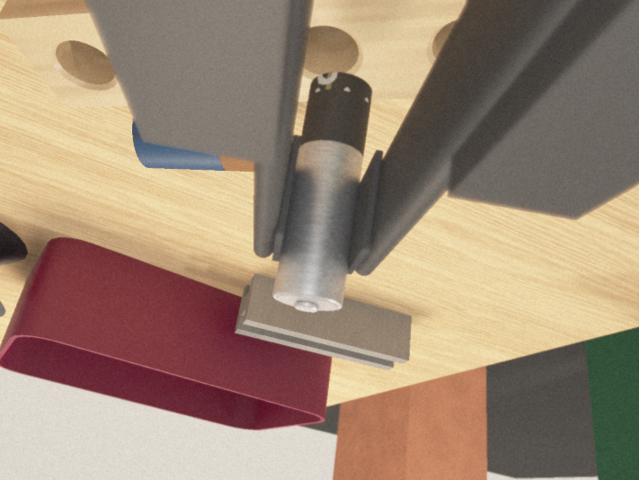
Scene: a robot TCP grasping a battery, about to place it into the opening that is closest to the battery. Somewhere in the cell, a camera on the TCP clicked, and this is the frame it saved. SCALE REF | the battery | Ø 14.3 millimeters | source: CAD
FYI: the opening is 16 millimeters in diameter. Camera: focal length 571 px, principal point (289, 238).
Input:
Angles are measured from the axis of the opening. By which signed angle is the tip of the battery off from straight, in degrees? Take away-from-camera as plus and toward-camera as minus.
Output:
-11°
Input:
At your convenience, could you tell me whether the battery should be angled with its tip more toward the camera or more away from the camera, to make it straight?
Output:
Away
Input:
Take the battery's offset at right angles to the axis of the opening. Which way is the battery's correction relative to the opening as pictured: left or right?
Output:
Left
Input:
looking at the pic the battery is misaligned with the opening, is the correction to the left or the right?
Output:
to the left
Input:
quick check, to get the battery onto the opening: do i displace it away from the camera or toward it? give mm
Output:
away from the camera, 1.9 mm
